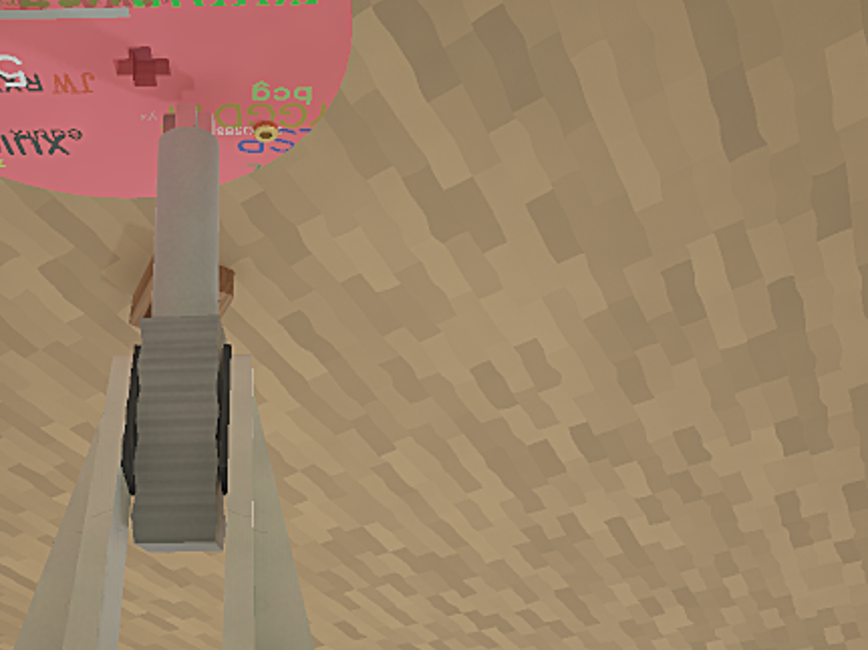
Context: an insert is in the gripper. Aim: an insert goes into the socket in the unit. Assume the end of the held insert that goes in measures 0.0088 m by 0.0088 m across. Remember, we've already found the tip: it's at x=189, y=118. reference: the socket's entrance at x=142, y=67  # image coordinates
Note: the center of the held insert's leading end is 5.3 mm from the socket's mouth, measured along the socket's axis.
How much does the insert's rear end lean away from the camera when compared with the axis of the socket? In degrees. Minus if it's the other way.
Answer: 1

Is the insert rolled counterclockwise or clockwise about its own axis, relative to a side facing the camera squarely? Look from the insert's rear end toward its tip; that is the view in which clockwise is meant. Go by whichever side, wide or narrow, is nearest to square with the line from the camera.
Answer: Counterclockwise

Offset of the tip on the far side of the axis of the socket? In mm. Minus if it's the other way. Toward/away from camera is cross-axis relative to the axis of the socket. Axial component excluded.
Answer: 5.7

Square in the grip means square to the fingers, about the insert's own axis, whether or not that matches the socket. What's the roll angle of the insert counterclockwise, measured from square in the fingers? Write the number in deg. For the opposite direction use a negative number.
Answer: 3

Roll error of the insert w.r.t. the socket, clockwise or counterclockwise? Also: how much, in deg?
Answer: Counterclockwise, 3°

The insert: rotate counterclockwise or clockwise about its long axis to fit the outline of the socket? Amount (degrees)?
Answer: Clockwise, 3°

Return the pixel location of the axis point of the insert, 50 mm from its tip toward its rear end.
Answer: x=183, y=382

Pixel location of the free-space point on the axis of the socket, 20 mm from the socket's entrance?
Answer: x=136, y=164

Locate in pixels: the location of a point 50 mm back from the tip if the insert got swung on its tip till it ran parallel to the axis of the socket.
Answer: x=180, y=379

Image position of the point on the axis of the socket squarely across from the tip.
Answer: x=140, y=92

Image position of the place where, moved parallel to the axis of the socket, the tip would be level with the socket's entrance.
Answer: x=190, y=93
